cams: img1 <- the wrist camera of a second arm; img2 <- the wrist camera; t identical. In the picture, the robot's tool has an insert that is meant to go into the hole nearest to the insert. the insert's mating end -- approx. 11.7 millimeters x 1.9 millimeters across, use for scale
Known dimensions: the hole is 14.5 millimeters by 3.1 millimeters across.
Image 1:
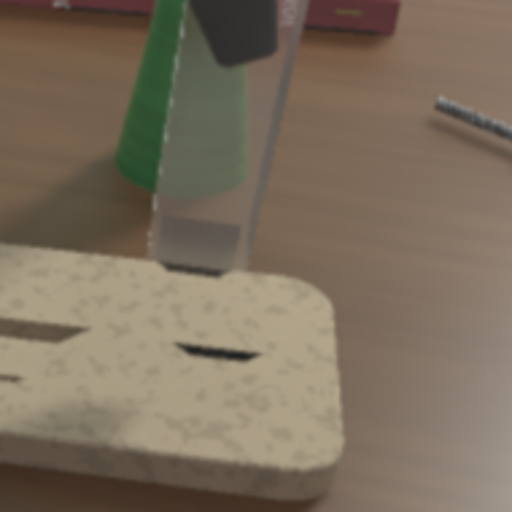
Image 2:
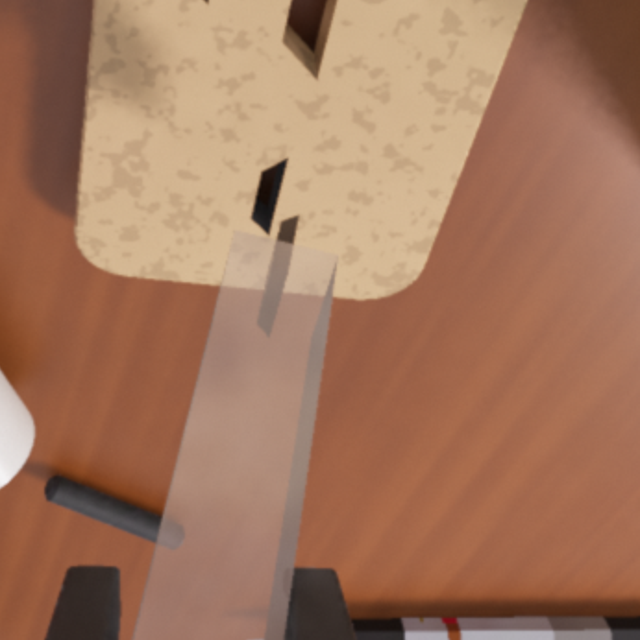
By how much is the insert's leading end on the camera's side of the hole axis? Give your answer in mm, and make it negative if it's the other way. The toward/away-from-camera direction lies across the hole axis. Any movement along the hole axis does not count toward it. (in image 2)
5.3
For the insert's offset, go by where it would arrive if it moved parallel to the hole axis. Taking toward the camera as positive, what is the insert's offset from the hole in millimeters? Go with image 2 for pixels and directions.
5.3 mm
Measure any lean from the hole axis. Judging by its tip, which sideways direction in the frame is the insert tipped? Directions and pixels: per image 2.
Right
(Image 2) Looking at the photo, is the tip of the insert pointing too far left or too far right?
It's pointing too far right.
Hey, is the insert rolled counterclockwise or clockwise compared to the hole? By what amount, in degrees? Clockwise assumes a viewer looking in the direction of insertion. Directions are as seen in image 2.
0°
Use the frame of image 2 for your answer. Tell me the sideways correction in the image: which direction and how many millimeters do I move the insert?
Left, 1.6 mm
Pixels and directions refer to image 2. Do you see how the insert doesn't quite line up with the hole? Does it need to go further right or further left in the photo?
It needs to go further left.
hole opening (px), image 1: (217, 353)
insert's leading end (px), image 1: (192, 271)
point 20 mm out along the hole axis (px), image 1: (234, 246)
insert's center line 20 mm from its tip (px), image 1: (211, 170)
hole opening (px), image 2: (267, 196)
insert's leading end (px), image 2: (282, 244)
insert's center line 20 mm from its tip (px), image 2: (256, 375)
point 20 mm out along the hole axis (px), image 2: (273, 309)
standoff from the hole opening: 14.5 mm
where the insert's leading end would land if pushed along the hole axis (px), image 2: (277, 165)
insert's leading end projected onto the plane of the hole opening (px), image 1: (182, 347)
